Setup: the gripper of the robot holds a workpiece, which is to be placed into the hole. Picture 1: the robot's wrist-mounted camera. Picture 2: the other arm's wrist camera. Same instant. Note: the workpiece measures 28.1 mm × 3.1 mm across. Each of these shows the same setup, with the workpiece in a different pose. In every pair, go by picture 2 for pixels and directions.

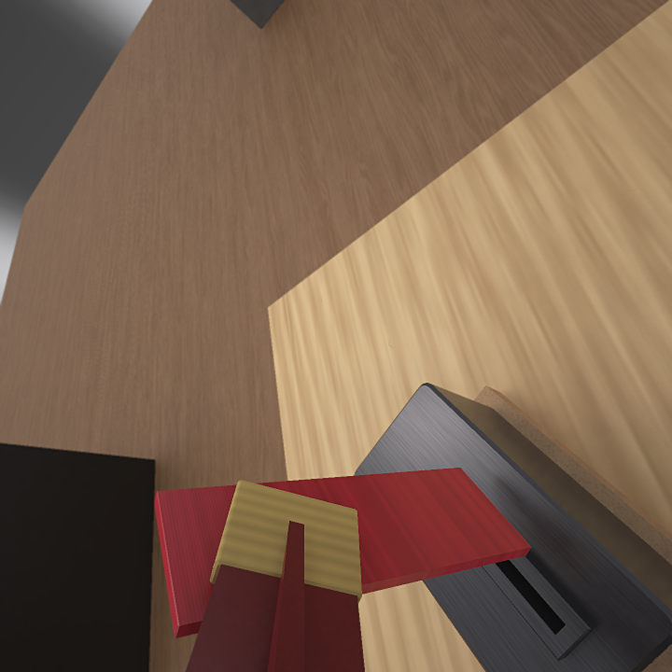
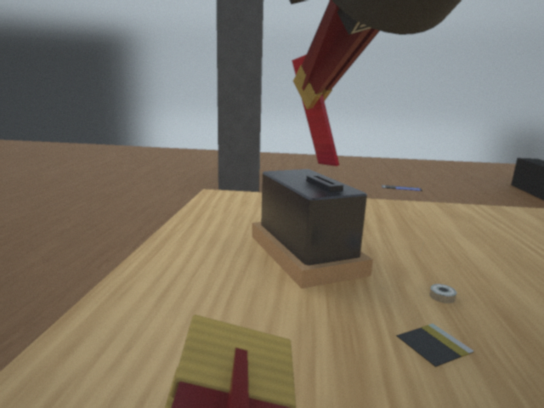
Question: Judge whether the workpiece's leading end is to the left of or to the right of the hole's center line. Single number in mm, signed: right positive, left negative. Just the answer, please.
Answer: 2.5
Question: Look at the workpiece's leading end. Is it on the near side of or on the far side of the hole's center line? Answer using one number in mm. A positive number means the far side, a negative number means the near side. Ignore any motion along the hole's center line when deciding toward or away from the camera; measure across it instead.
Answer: 17.3
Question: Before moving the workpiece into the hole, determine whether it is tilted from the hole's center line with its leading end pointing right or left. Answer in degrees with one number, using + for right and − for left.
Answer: 18
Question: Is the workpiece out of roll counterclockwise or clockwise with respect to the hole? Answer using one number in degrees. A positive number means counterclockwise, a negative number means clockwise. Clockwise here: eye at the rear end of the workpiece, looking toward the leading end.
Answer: 2
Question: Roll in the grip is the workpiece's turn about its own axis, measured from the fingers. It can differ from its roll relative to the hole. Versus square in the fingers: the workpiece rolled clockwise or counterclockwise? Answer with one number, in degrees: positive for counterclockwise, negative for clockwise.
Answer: 0
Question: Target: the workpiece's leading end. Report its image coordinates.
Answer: (328, 164)

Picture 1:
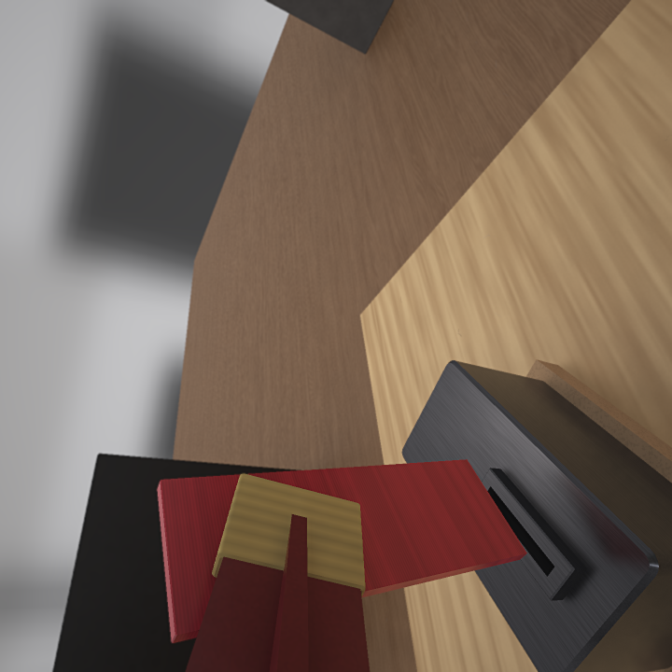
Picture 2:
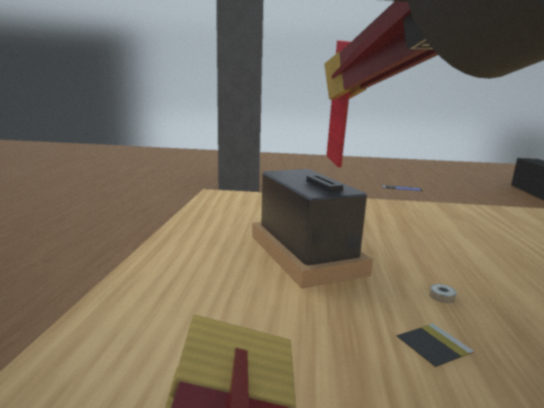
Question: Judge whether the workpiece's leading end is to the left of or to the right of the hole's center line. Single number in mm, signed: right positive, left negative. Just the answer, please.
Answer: 6.0
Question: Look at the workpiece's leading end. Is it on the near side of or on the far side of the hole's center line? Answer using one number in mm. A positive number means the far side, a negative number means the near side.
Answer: 4.0
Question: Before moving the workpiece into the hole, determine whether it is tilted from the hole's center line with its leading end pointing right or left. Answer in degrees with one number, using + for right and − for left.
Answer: -1
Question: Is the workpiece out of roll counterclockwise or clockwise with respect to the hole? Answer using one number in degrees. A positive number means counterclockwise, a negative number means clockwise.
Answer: -12
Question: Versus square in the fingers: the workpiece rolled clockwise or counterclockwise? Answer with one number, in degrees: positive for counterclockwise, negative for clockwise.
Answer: -12
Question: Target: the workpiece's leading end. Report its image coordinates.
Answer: (333, 161)

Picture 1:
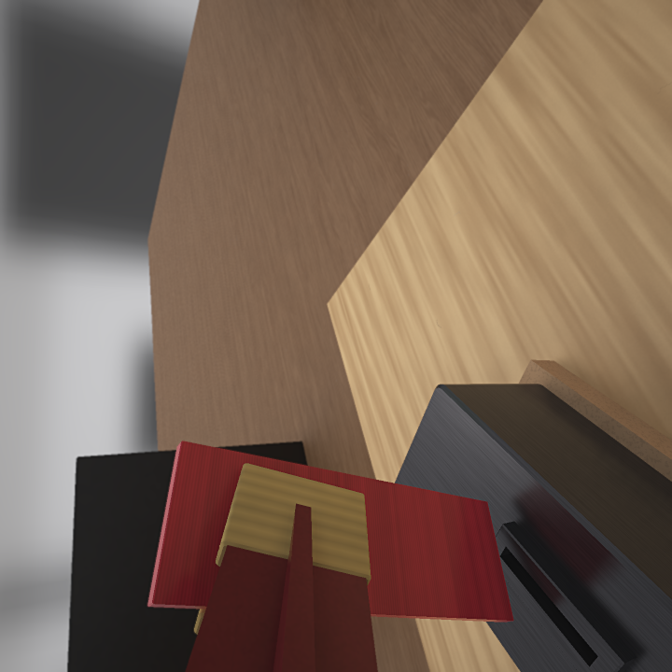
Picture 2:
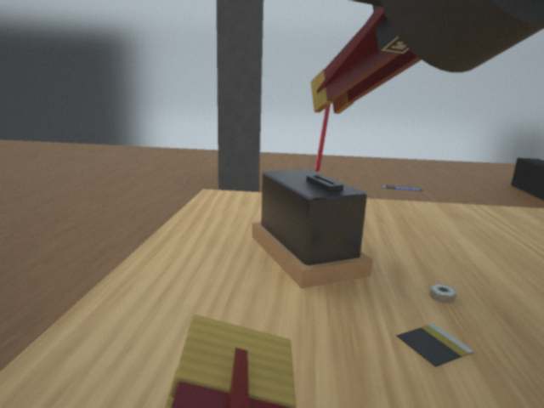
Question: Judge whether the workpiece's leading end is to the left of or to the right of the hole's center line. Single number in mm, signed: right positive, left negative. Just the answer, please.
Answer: -6.1
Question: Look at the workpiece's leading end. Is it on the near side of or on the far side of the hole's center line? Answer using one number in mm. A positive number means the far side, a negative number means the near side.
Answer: 11.4
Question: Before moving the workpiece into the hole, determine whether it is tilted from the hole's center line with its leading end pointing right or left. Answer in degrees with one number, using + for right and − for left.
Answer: -5
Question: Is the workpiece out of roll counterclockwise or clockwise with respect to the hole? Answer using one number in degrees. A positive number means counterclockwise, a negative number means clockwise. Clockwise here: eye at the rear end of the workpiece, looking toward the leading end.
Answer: -28
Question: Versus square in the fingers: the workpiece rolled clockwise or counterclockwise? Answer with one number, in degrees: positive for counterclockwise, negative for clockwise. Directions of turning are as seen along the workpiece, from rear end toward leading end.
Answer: -28
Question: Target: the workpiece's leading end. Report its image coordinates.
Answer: (317, 170)

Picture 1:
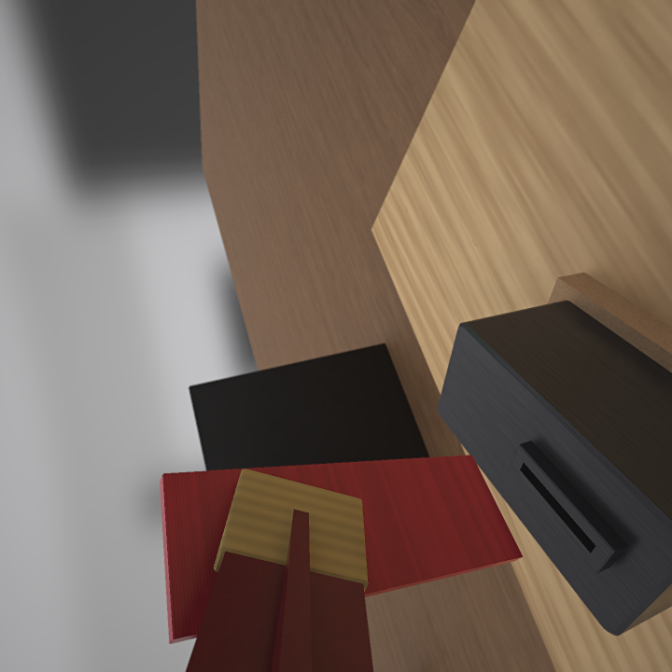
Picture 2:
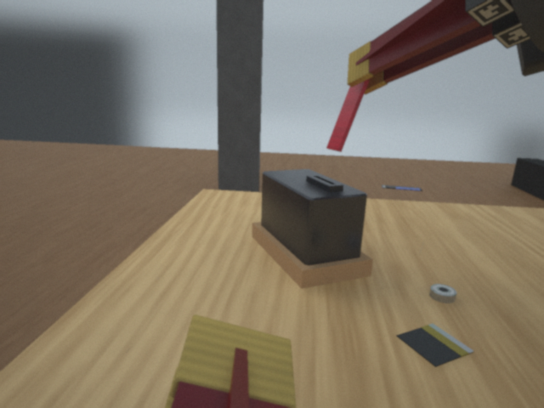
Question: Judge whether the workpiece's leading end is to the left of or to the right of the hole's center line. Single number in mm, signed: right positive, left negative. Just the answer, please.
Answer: 5.2
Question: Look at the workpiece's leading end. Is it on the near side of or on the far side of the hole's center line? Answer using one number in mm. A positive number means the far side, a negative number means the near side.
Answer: 6.5
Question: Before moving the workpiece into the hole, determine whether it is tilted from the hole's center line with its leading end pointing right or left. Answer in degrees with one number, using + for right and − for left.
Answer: -17
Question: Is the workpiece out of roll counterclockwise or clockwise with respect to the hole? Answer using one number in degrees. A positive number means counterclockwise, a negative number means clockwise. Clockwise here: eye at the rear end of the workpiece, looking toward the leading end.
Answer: -14
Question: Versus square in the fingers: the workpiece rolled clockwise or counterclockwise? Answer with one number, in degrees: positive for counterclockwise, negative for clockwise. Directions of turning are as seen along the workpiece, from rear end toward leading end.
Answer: -20
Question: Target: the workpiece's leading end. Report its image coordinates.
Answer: (333, 150)

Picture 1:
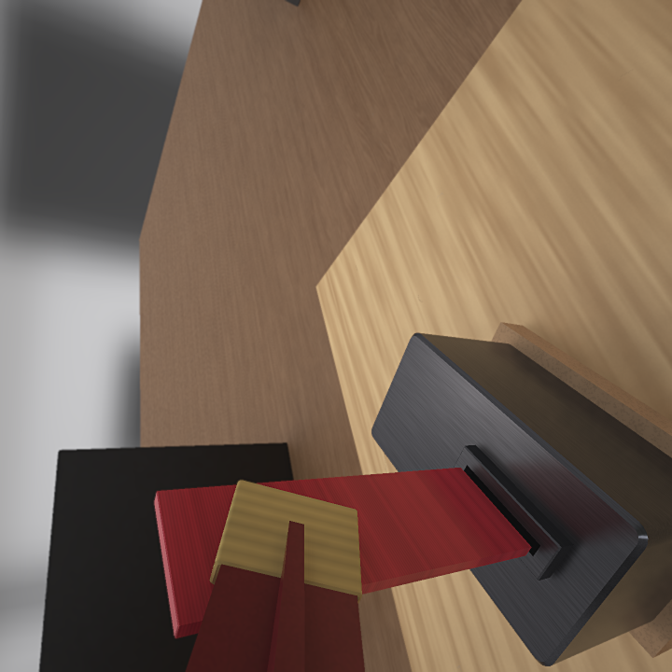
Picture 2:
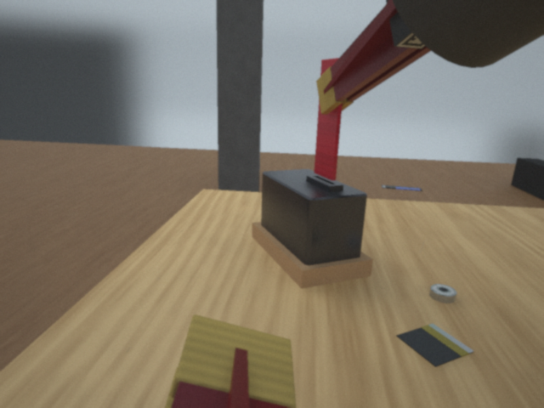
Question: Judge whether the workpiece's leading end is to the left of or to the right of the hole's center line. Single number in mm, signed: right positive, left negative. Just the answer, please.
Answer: 0.0
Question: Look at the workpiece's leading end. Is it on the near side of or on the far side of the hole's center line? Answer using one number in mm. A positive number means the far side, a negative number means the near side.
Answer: 0.0
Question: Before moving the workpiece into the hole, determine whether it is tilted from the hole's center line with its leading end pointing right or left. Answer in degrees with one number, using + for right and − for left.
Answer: 0
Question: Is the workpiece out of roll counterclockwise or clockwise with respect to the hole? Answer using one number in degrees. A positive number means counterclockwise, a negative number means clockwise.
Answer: 0
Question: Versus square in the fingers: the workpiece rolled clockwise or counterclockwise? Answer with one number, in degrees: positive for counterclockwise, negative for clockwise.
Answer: 0
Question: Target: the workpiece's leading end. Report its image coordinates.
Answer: (324, 176)

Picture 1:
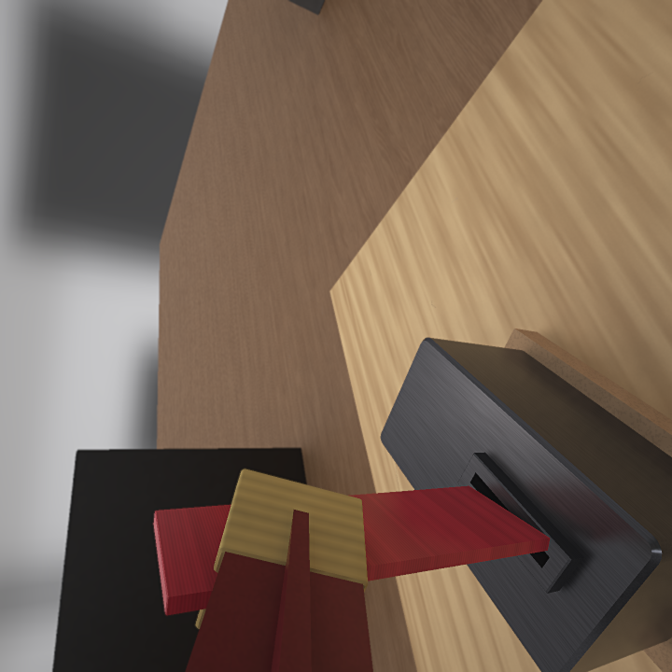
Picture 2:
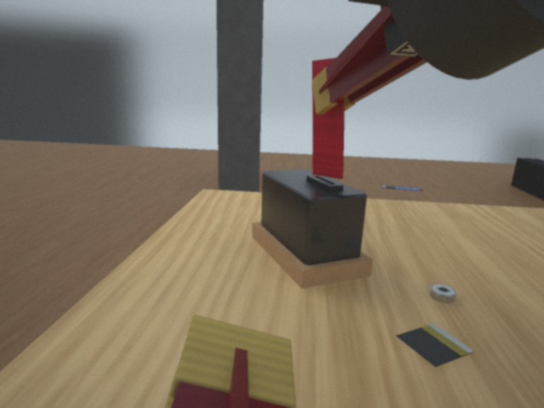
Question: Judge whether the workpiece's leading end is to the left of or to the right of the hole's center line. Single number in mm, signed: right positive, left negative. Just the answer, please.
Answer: 2.3
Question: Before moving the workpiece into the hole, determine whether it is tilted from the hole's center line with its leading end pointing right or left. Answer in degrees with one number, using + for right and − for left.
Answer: 4
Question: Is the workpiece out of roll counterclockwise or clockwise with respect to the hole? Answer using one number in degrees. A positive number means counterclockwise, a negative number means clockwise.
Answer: 20
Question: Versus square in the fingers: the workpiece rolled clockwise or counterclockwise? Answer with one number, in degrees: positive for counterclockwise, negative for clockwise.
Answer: 20
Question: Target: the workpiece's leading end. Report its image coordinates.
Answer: (327, 176)
